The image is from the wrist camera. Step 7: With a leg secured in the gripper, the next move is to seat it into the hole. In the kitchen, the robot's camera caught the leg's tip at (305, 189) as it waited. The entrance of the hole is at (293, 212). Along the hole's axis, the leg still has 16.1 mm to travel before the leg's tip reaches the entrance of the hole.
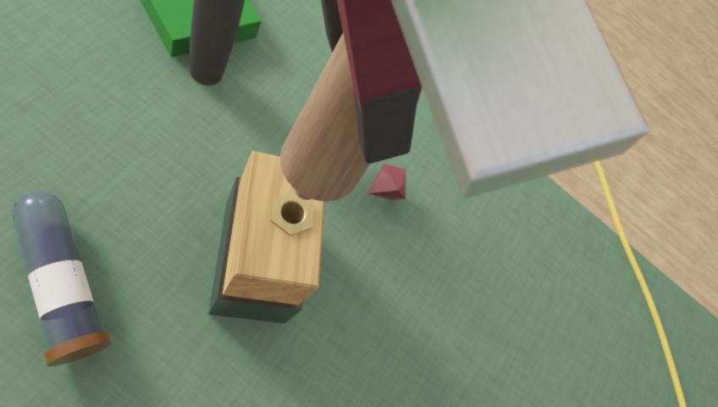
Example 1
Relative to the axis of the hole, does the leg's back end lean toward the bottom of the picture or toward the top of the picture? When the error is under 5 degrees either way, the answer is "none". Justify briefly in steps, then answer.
Tip at (305, 189)
50 mm back along its center line: (342, 127)
If it were straight, that would be at (345, 130)
The difference has a component of 2.1 px toward the top of the picture
At about 2.55 px/mm, that's 2.1 / 2.55 = 0.8 mm
Its back end leans asin(0.8 / 50) = 1° that way, so its tip points toward the bottom of the picture
So: none
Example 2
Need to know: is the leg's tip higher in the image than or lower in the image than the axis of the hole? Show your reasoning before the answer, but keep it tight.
Tip at (305, 189), hole at (293, 212)
Gap along the axis ≈ 16.1 mm
Pushed straight in, it lands at (295, 204)
Its miss has a component of 8.3 px toward the top of the picture
Scale that way ≈ 2.09 px/mm
Offset = 8.3 / 2.09 = 4.0 mm
So: Higher
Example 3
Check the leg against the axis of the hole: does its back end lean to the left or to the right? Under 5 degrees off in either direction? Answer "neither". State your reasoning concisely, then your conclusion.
Tip at (305, 189)
50 mm back along its center line: (342, 127)
If it were straight, that would be at (345, 130)
The difference has a component of 3.2 px to the left
At about 2.86 px/mm, that's 3.2 / 2.86 = 1.1 mm
Its back end leans asin(1.1 / 50) = 1° that way, so its tip points to the right
So: neither
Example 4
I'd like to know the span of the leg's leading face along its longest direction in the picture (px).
23
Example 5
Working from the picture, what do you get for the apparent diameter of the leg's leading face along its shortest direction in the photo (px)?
20
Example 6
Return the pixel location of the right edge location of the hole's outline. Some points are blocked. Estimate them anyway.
(304, 214)
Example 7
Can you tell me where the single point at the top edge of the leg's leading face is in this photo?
(305, 179)
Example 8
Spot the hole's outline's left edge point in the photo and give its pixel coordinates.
(281, 210)
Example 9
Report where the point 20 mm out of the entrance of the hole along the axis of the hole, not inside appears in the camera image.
(305, 194)
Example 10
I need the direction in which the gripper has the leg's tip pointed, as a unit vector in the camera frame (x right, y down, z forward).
[-0.34, 0.40, 0.85]
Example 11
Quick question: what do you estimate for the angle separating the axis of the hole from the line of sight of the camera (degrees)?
26
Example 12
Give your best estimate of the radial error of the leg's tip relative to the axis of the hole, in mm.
4.1
